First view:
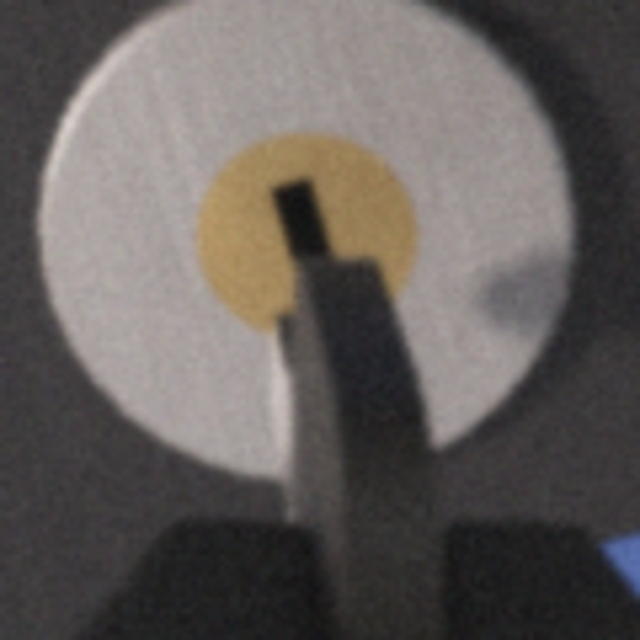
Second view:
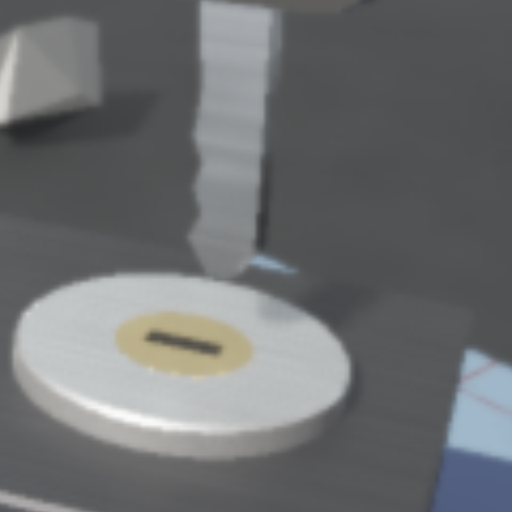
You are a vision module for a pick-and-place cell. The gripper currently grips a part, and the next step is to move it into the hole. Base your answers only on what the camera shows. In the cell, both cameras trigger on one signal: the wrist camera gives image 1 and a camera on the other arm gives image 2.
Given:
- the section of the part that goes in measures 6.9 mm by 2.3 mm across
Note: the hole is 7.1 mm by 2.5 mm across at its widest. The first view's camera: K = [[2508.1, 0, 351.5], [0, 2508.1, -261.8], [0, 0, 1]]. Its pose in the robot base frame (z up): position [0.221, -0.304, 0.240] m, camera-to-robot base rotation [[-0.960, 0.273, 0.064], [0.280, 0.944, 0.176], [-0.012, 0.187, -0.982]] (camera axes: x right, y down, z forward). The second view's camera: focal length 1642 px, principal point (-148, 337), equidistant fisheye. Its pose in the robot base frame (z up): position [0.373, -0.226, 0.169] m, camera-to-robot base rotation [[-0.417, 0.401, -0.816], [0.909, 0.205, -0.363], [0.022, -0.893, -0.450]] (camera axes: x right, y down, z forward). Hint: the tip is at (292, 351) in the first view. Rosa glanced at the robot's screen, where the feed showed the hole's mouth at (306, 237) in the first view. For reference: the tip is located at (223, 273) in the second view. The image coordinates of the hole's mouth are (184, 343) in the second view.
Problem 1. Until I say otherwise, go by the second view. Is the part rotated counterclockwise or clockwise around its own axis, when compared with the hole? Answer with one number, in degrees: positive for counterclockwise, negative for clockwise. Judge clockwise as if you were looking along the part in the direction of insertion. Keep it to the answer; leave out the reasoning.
-16

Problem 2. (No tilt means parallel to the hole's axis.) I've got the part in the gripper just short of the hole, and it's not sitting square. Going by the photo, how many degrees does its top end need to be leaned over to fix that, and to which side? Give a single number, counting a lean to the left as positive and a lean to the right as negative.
-3°

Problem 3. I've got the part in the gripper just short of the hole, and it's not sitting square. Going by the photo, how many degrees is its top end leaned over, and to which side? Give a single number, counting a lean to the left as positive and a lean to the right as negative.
3°

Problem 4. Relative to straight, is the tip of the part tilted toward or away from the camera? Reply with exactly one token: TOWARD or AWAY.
TOWARD

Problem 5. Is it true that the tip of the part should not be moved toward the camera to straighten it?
Yes

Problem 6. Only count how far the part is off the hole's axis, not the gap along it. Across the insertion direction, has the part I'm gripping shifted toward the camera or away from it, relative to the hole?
It has shifted toward the camera.

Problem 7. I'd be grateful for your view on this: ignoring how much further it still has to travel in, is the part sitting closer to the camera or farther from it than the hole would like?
closer
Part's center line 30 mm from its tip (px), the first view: (340, 579)
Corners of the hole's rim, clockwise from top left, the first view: (268, 187), (310, 175), (345, 287), (303, 298)
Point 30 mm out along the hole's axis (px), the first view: (287, 486)
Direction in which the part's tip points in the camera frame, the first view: [-0.09, -0.08, 0.99]
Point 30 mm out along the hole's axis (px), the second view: (219, 24)
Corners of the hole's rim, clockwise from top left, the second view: (150, 329), (224, 345), (218, 357), (143, 341)
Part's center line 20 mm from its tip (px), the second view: (238, 47)
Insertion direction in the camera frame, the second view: [-0.02, 0.89, 0.45]
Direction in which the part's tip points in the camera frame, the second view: [-0.01, 0.95, 0.31]
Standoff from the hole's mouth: 8.2 mm
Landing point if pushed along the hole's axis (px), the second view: (212, 356)
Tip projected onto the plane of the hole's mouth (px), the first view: (297, 291)
